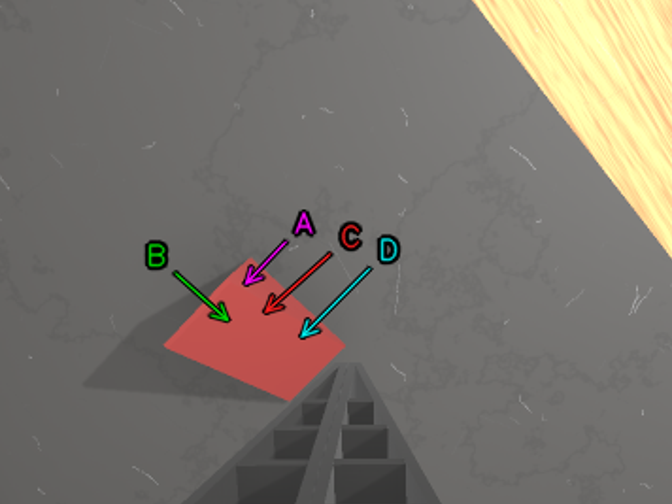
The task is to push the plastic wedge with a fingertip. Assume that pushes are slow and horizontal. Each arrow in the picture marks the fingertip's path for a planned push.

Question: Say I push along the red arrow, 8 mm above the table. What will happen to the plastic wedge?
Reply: It slides along with almost no turn.
